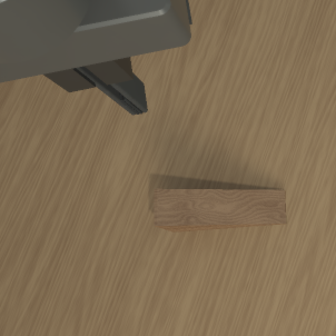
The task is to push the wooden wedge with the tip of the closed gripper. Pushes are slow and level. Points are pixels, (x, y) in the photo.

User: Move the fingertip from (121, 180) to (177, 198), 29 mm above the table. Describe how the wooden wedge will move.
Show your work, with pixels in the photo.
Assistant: In the photo, it goes mostly right.
The center of mass is at (208, 209). Projected to the push's height, it's at (204, 207).
The push's line passes through the center of mass.
Pushing right, through the center of mass, slides it with almost no turn.
Answer: It slides along with almost no turn.
